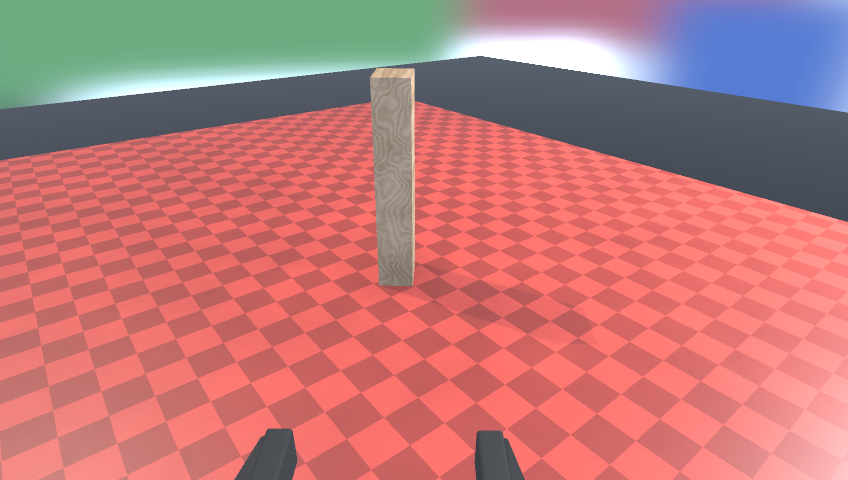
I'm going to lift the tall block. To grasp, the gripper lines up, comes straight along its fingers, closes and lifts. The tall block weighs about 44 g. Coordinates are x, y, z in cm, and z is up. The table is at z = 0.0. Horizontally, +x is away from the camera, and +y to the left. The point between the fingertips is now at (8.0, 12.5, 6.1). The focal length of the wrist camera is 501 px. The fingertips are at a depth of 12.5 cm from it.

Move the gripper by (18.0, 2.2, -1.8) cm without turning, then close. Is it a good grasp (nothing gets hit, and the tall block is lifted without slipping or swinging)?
No

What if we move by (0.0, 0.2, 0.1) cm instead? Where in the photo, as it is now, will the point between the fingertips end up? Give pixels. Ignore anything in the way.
(376, 443)

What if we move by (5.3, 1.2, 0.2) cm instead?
(361, 315)
